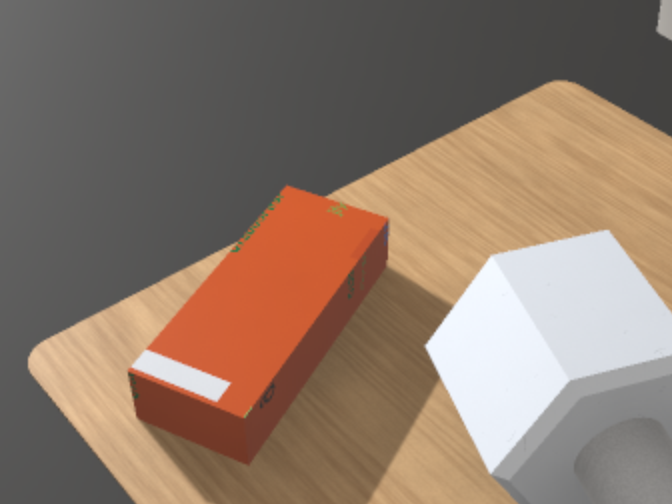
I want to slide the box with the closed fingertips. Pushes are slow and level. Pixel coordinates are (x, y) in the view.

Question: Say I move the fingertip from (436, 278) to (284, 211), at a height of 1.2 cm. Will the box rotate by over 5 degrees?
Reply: Yes
